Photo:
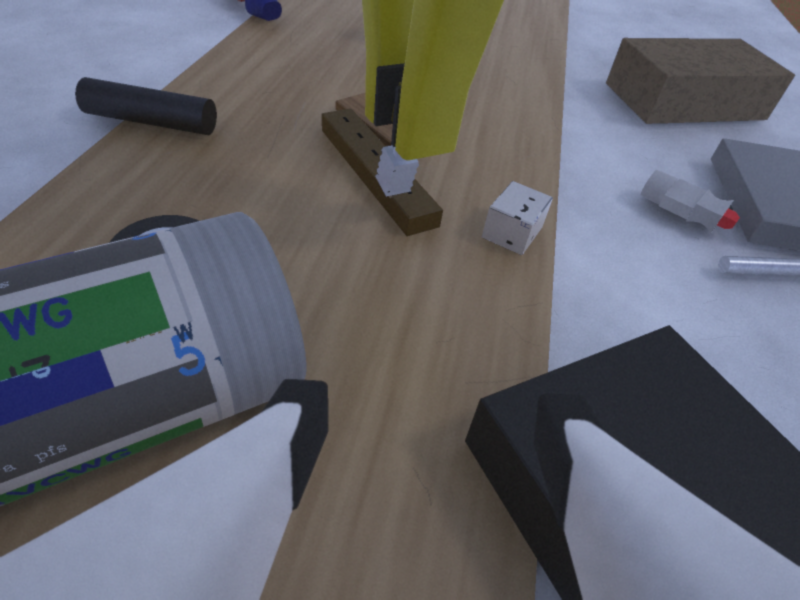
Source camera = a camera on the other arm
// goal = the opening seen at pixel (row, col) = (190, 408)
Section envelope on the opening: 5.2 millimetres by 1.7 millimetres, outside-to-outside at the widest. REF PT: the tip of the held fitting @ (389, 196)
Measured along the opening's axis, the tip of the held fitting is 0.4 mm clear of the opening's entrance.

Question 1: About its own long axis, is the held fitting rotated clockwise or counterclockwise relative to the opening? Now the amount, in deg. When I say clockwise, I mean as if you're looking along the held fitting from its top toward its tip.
Unclear from this view: probably between 7 degrees clockwise and 33 degrees counterclockwise. I'd look again from closer, or from another side.

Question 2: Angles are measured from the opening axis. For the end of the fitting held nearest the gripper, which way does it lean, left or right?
right

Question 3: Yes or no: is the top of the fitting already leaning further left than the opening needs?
no

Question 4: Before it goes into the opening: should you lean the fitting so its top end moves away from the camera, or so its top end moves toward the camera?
away

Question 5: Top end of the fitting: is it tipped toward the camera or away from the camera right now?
toward

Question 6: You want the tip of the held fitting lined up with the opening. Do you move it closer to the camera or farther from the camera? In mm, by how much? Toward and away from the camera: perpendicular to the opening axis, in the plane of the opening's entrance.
farther, 6.7 mm

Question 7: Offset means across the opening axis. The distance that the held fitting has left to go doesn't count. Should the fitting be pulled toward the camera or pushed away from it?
pushed

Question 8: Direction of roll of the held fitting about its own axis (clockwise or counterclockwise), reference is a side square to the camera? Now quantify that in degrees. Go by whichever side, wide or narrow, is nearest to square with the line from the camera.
Hard to tell from this view: somewhere between 7 degrees counterclockwise and 47 degrees counterclockwise. I'd look again from closer, or from another side.

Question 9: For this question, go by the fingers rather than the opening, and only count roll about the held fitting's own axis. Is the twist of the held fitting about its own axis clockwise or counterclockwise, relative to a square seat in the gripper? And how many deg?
Hard to tell from this view: somewhere between 19 degrees clockwise and 21 degrees counterclockwise. A closer look or another angle would help.
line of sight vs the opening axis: 55 degrees
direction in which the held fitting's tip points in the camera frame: [-0.20, 0.51, 0.84]
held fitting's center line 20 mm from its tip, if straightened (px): (393, 158)
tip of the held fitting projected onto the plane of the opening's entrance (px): (389, 197)
